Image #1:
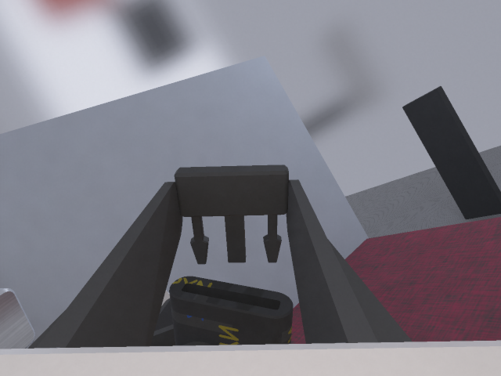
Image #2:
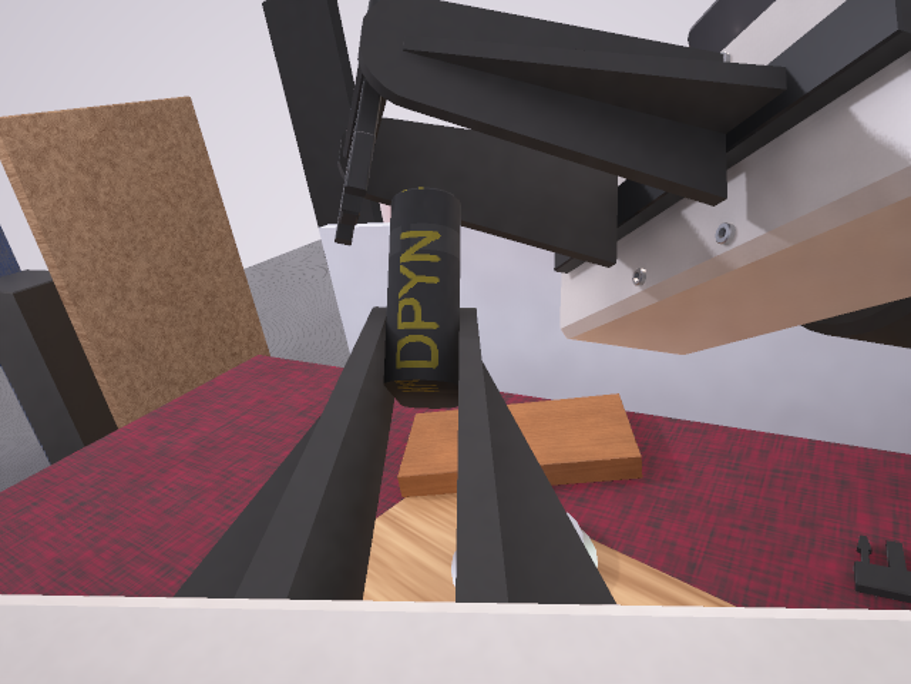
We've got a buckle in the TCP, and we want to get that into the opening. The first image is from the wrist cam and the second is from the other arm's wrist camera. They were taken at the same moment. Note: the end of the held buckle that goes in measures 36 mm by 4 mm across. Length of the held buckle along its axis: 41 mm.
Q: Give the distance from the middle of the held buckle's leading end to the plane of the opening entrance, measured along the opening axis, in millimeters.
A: 3 mm
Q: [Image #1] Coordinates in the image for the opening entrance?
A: (229, 295)
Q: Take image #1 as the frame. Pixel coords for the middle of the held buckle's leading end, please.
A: (237, 260)
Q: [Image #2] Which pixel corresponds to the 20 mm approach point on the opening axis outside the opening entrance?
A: (435, 153)
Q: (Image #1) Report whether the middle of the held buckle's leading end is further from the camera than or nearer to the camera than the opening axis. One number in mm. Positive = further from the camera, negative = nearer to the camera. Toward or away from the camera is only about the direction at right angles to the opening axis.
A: 18
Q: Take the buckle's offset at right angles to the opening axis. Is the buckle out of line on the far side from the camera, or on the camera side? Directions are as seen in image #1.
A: On the far side from the camera, 18 mm.
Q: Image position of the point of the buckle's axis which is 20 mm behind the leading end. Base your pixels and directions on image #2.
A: (362, 135)
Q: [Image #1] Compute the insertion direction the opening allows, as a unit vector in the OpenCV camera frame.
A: [0.00, 0.92, 0.38]
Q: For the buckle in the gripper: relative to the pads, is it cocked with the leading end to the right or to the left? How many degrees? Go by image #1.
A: right, 0.7°
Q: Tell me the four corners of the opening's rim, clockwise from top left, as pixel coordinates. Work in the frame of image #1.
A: (186, 282), (281, 300), (278, 310), (180, 290)
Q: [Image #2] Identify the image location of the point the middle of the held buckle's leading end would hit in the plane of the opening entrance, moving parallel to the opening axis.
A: (348, 230)
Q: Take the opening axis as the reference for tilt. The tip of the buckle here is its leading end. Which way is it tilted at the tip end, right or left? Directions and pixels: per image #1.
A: right
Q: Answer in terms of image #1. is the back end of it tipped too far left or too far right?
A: left
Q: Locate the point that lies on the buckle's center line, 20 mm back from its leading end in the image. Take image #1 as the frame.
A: (234, 219)
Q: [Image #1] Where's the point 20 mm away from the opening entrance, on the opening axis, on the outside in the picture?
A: (228, 248)
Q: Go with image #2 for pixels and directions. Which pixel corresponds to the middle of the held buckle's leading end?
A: (348, 219)
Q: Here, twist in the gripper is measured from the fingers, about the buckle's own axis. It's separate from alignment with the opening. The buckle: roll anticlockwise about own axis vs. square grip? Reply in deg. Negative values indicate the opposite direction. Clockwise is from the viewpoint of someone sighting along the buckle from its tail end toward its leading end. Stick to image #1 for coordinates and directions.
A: -0.6
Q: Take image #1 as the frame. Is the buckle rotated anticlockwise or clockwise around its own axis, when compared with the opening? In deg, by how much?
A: anticlockwise, 15.5°
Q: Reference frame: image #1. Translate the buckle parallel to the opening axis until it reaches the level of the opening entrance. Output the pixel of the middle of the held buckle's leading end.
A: (237, 265)
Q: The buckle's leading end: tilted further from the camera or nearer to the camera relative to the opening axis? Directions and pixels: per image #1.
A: further
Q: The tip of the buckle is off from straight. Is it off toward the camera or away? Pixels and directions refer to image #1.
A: away
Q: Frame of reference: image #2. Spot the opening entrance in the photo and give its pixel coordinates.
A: (433, 237)
